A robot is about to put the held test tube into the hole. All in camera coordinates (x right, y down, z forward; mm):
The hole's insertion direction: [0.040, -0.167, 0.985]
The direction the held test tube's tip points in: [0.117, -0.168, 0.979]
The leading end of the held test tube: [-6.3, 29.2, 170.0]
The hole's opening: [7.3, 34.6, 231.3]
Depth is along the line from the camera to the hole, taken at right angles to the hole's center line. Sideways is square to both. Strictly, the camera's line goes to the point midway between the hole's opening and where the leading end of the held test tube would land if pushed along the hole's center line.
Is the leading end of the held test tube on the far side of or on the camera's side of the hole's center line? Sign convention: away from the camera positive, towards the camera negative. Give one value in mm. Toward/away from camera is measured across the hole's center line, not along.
-14.2
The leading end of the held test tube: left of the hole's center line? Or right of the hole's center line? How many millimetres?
12.8 mm left
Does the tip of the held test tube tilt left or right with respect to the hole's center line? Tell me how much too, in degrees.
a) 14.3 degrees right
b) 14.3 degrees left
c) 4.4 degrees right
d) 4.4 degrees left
c
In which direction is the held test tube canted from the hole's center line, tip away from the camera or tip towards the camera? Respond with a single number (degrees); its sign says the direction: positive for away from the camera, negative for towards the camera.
-0.6
